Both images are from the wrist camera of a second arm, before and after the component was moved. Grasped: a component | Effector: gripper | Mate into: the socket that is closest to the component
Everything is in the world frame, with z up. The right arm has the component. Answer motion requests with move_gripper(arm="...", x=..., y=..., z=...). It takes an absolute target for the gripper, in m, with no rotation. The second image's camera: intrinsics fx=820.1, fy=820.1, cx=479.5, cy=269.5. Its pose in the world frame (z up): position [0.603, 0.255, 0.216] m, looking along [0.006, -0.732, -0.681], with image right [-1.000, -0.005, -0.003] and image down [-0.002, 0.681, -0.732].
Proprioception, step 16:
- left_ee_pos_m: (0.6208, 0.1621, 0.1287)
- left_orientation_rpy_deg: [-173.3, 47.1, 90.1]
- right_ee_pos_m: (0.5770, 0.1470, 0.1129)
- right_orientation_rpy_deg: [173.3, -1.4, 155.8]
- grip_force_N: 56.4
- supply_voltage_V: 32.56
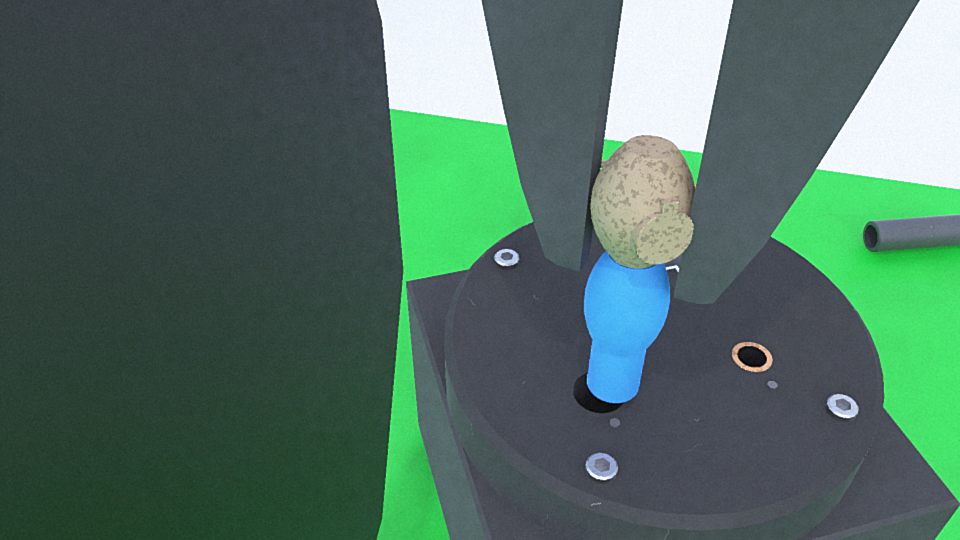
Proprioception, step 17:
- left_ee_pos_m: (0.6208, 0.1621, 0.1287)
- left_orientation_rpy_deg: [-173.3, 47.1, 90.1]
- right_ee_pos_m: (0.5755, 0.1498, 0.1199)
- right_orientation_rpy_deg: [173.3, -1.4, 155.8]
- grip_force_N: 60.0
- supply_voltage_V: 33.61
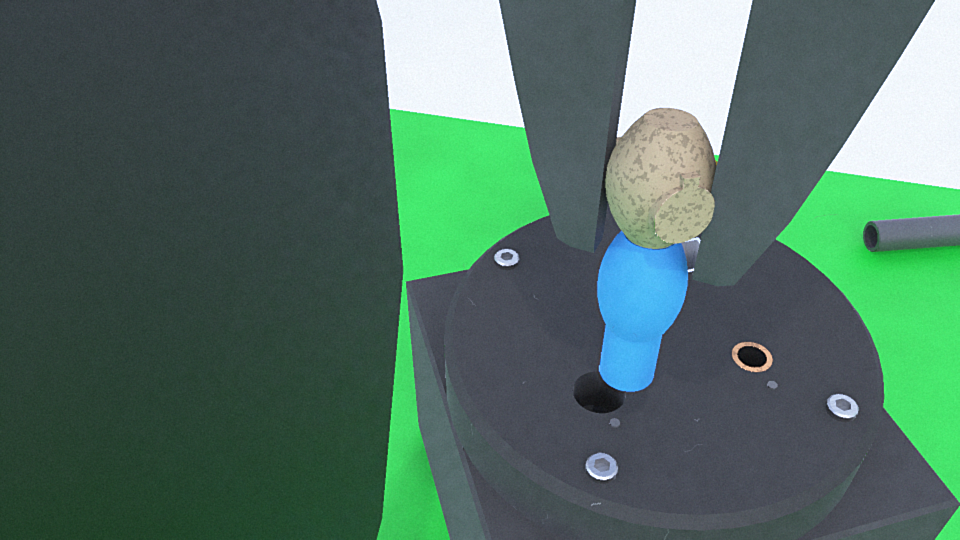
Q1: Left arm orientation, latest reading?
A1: [-173.3, 47.1, 90.1]
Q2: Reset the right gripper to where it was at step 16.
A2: move_gripper(arm="right", x=0.5770, y=0.1470, z=0.1129)
